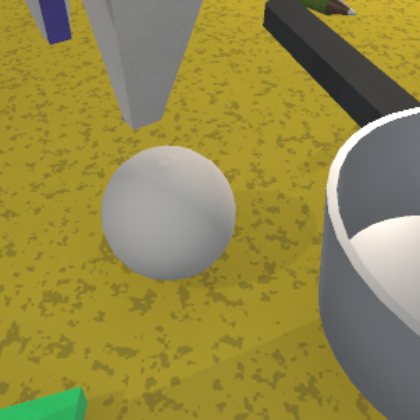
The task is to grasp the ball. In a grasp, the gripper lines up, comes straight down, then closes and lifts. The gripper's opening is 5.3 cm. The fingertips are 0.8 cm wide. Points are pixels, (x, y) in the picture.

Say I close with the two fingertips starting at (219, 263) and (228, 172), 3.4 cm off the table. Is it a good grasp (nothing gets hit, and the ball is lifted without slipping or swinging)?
No
